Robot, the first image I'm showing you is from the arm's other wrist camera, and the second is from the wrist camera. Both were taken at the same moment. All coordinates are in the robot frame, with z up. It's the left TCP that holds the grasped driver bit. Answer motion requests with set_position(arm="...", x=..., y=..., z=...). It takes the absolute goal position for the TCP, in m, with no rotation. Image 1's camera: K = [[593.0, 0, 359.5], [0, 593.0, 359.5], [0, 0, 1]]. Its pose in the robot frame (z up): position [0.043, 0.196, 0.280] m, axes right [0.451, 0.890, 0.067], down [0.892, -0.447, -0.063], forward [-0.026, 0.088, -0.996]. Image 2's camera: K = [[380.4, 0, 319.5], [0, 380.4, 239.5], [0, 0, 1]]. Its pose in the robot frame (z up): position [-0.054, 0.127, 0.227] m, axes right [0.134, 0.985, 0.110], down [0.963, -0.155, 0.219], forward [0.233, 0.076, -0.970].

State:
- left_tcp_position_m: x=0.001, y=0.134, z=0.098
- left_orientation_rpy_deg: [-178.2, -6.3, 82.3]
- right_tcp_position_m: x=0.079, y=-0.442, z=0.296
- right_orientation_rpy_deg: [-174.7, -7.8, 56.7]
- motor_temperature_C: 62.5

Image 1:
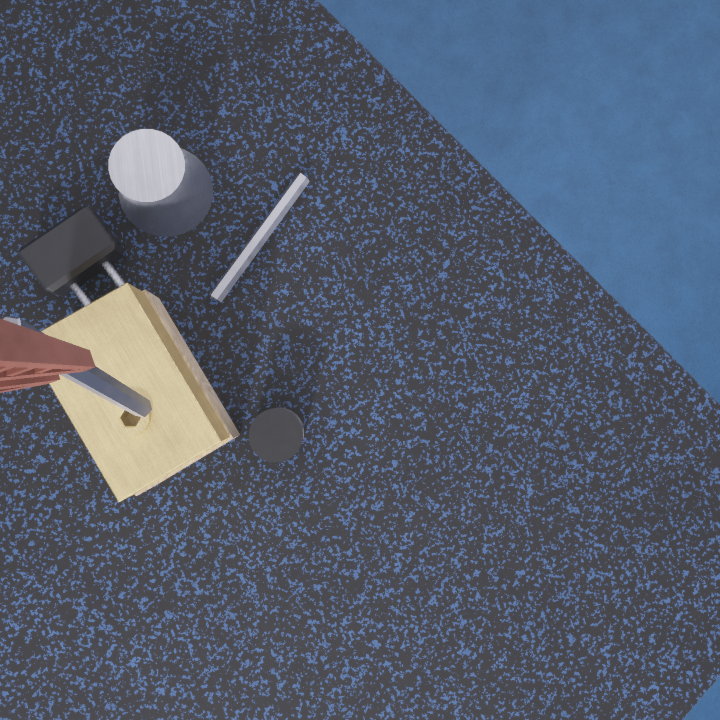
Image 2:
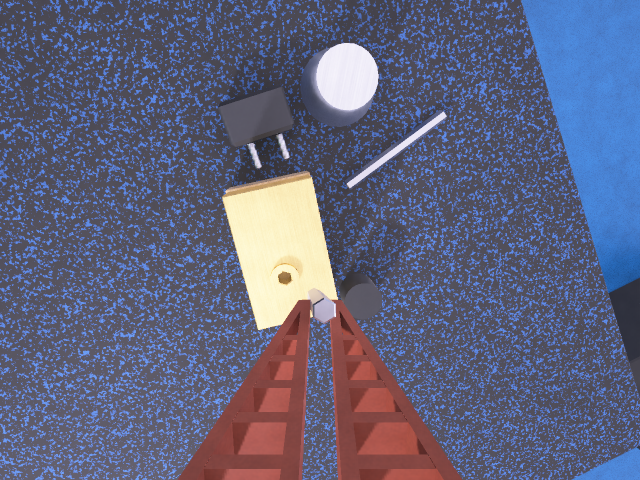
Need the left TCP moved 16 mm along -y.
set_position(arm="left", x=0.001, y=0.118, z=0.098)
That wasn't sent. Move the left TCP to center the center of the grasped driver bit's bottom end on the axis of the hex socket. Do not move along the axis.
set_position(arm="left", x=-0.001, y=0.120, z=0.098)
